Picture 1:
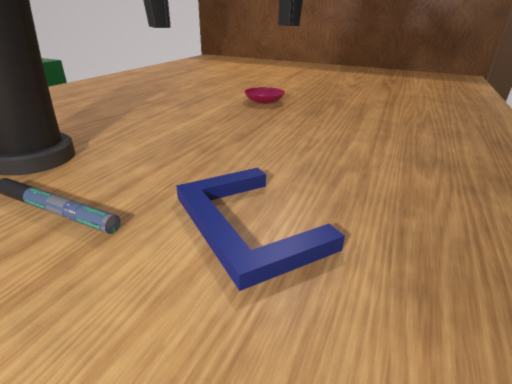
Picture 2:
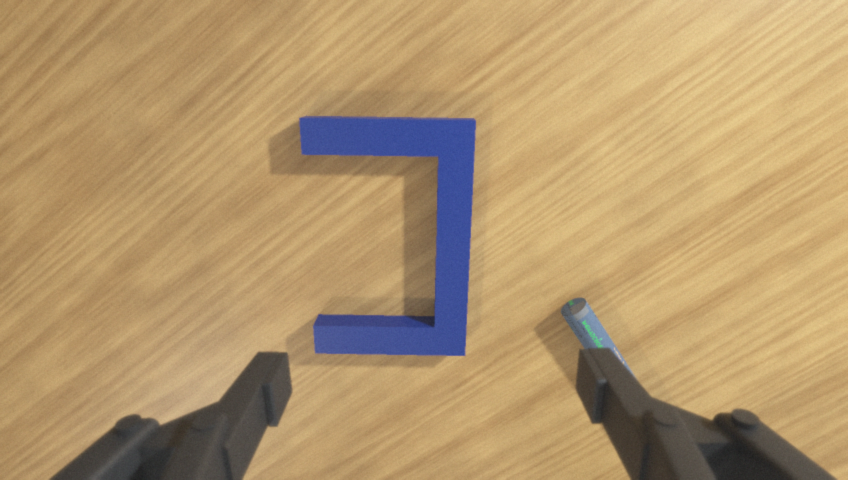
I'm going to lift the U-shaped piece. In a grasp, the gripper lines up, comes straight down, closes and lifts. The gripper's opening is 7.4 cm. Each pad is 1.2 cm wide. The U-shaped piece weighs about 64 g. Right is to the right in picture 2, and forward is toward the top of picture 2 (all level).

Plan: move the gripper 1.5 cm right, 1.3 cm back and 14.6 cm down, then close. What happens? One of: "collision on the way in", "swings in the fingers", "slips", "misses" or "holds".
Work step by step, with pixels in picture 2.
Open fingertips: (391, 241) and (524, 239)
Their height above the table: 0.6 cm
Way in: clear.
The fingers overlap it by 0.8 cm from their tips.
Width at the pads: 1.8 cm
Once gripped, the pads press on it head-on.
Weight: about 64 g
Center of mass: (412, 242), 2.3 cm horizontally from the middle of where it's gripped
The pads can hold that.
Answer: holds

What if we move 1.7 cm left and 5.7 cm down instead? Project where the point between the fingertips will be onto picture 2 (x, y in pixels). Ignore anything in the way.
(387, 281)

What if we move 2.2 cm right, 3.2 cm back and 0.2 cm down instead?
(511, 463)

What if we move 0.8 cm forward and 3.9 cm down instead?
(432, 282)

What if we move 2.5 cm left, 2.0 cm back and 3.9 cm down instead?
(359, 355)
